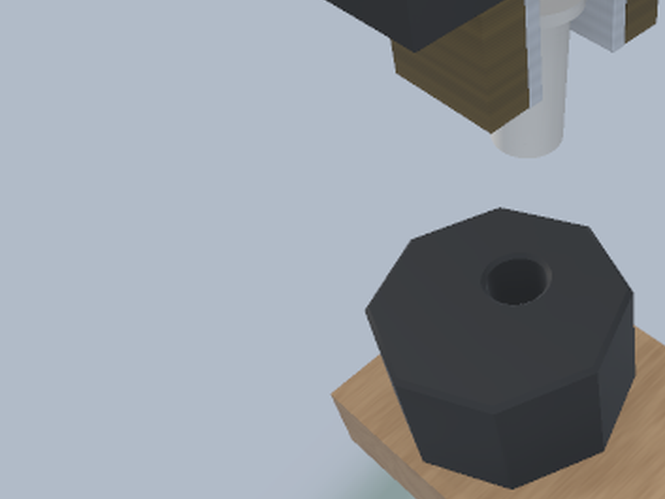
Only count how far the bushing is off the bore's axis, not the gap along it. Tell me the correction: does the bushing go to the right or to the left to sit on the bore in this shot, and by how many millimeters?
To the left, 5 millimeters
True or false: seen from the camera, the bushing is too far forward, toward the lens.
True
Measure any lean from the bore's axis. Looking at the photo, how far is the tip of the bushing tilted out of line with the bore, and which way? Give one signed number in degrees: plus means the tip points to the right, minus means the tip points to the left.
-6°
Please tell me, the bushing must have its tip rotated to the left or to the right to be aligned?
To the right.
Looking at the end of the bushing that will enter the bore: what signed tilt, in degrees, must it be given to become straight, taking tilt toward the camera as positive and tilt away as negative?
5°
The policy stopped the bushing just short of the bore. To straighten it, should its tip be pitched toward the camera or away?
Its tip should be pitched toward the camera.
